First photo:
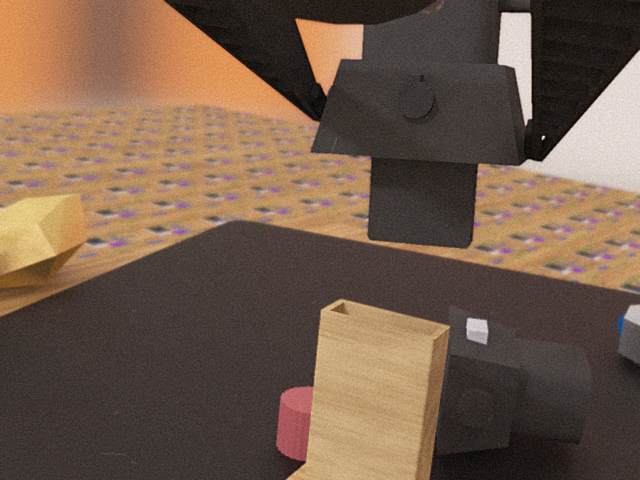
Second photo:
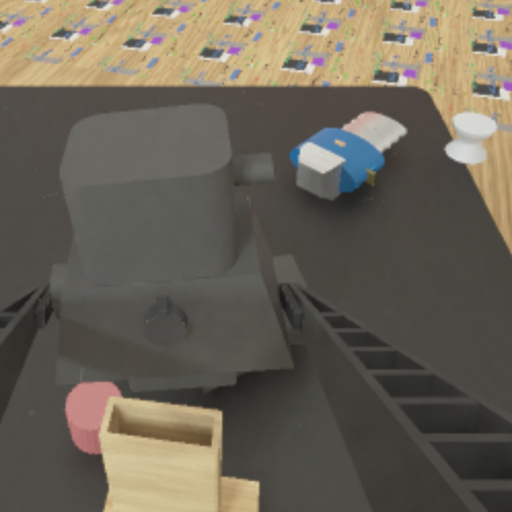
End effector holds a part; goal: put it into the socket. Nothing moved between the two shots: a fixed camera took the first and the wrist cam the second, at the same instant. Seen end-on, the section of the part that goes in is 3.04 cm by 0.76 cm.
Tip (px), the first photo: (419, 243)
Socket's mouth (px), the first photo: (385, 318)
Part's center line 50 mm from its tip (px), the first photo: (430, 72)
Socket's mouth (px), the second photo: (161, 424)
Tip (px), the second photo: (183, 378)
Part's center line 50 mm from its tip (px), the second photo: (162, 245)
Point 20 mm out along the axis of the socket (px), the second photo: (157, 387)
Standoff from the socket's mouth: 25.6 mm
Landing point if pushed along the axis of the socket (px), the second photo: (185, 426)
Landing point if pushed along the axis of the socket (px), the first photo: (409, 324)
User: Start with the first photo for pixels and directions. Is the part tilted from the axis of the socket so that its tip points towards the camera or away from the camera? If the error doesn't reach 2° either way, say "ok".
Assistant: Towards
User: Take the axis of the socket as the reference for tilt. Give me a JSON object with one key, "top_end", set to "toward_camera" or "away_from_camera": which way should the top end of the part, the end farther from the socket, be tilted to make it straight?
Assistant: {"top_end": "toward_camera"}
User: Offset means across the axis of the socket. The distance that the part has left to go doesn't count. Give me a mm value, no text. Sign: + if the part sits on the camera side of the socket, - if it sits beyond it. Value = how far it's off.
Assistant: 2.4
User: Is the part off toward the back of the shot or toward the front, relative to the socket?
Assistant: Toward the front
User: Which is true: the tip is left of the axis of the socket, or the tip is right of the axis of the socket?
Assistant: Right
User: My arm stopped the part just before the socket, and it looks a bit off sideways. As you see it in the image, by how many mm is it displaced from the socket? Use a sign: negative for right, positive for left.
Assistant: -7.5 mm
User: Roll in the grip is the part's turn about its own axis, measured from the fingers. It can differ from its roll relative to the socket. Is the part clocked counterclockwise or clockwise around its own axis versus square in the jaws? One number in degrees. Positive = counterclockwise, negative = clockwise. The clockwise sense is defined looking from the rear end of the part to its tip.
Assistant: 0
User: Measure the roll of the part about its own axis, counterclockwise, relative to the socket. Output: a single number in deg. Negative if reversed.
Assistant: 10
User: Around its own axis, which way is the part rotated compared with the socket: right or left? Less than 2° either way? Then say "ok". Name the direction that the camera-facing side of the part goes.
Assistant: Right
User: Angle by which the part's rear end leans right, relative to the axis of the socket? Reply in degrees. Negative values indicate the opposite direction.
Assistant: -3
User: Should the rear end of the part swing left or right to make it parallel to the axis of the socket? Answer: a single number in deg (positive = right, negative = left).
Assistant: 3
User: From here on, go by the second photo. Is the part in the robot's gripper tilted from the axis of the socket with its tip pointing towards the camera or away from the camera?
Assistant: Towards
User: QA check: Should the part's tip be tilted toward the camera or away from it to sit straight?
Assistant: The tip should be tilted 5° away from the camera.
